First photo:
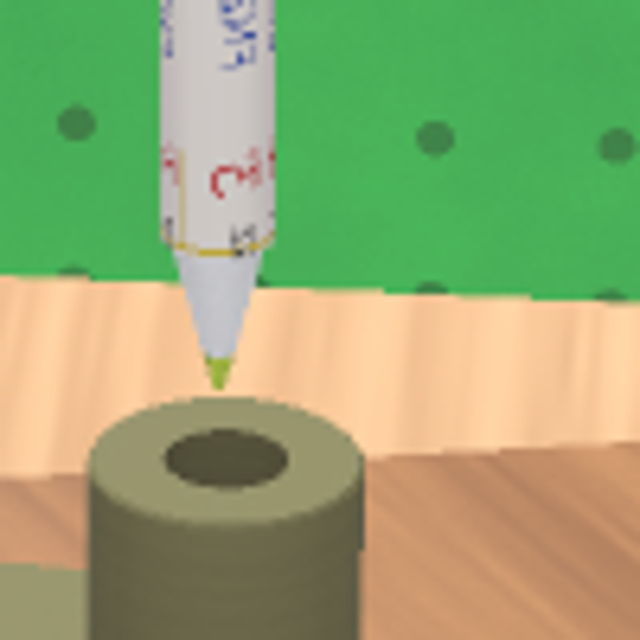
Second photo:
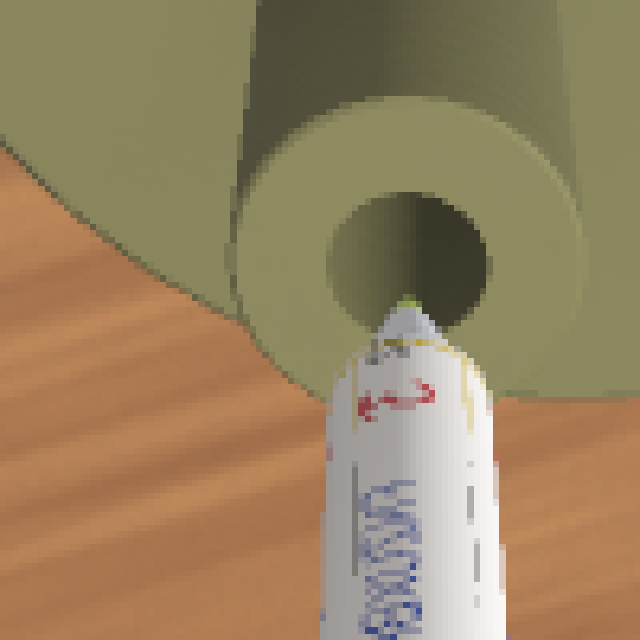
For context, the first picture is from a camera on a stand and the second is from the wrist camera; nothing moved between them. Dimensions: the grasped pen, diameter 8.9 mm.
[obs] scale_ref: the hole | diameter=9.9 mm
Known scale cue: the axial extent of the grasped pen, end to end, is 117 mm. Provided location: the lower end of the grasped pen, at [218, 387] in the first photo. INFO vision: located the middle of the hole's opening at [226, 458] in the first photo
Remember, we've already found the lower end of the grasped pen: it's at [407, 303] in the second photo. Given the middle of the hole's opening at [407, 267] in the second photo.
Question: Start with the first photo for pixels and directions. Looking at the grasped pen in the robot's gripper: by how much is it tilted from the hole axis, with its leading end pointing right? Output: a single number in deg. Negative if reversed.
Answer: 1
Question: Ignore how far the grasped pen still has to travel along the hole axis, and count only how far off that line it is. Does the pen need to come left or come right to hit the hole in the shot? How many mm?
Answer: Right, 0.7 mm
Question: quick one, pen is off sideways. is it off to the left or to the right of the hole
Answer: to the left
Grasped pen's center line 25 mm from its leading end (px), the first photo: [217, 99]
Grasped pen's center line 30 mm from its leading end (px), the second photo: [412, 562]
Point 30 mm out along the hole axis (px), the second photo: [407, 517]
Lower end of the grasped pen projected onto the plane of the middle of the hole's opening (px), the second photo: [407, 256]
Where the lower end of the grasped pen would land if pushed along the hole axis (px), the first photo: [217, 459]
